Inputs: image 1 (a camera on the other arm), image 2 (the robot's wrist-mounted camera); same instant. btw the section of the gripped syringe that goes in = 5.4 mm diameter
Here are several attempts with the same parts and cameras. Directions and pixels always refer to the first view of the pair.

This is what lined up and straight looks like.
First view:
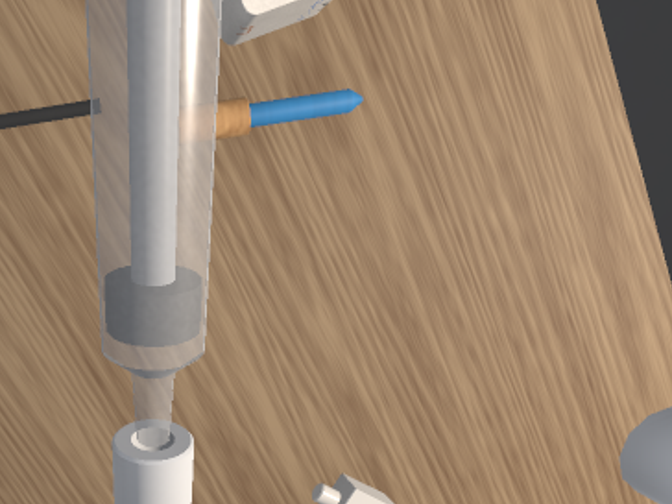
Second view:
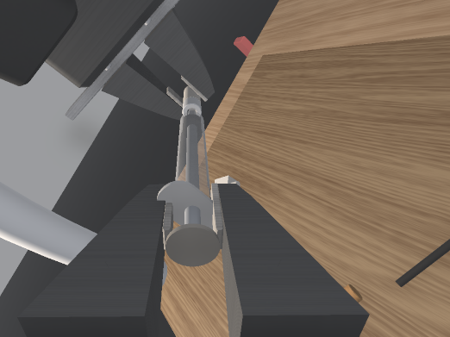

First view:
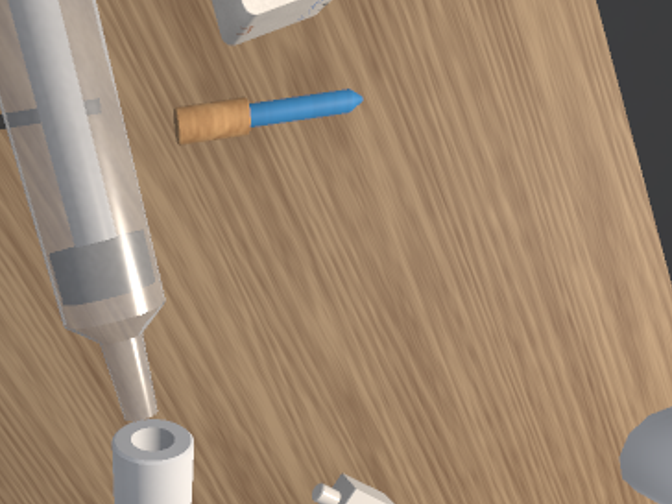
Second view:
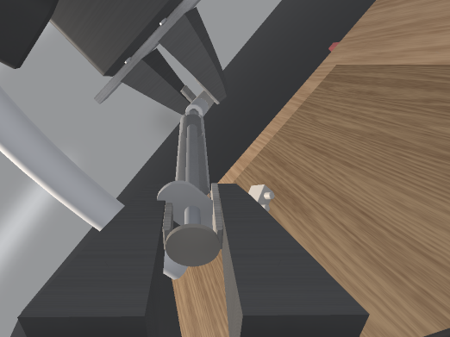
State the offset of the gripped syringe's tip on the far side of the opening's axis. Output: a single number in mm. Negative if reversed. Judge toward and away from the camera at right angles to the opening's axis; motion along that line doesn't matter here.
-1.4
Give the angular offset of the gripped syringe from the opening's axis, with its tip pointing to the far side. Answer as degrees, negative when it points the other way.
-13
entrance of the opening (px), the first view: (153, 438)
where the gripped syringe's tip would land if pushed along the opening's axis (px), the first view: (141, 444)
